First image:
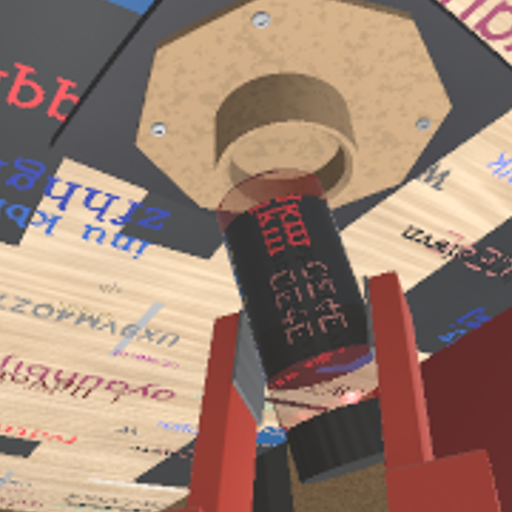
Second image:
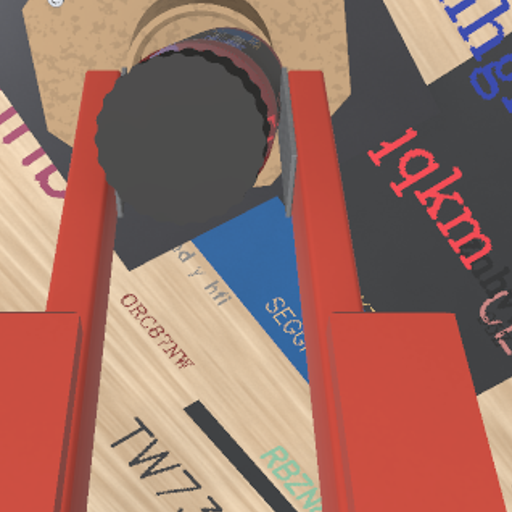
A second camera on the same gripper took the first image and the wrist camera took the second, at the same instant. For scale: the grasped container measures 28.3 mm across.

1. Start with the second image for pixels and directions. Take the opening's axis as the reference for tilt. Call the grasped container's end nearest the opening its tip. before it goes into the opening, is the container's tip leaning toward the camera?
no

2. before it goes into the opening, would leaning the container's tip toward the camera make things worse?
no

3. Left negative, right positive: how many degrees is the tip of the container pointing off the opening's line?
7.0°

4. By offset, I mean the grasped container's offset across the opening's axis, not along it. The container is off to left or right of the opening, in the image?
Right

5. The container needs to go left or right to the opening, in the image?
Left

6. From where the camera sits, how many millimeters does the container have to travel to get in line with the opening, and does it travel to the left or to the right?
6.4 mm, to the left
